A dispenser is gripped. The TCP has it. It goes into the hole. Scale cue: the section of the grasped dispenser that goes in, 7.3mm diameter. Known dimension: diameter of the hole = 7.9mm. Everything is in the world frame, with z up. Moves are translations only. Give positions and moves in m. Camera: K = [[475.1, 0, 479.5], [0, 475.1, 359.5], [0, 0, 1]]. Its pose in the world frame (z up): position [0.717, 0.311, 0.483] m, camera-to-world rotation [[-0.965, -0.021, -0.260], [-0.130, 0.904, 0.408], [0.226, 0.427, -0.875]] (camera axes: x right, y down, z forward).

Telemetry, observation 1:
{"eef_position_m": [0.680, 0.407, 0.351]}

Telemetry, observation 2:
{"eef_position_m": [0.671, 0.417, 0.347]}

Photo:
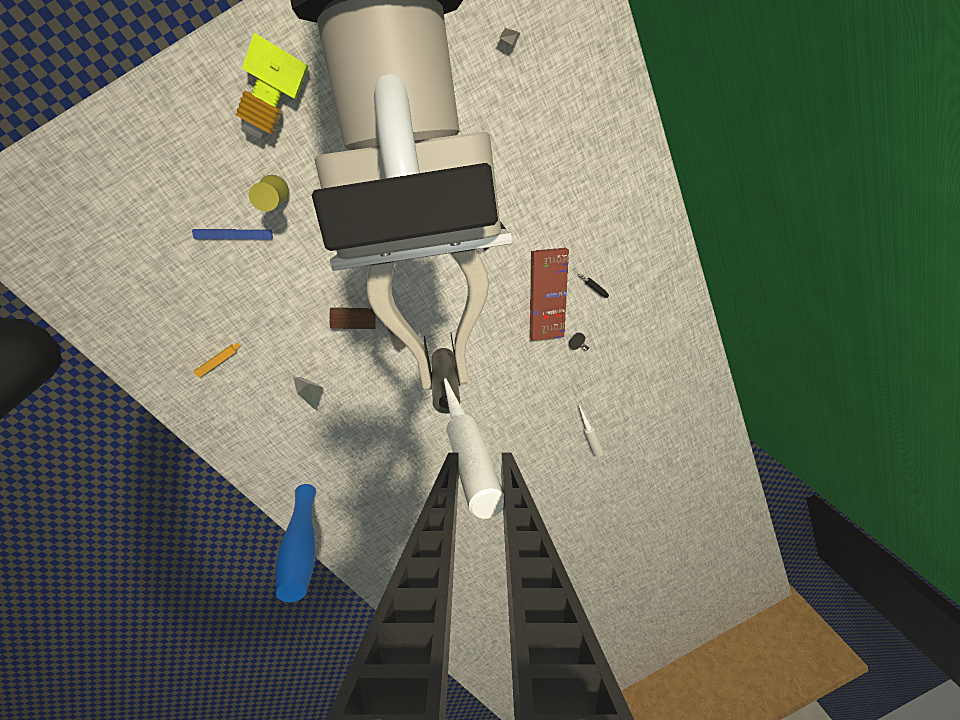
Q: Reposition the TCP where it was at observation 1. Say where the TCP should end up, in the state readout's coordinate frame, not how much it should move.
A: [0.680, 0.407, 0.351]
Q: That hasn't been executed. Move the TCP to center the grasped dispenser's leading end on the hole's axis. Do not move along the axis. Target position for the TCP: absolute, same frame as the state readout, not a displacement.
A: [0.669, 0.432, 0.347]
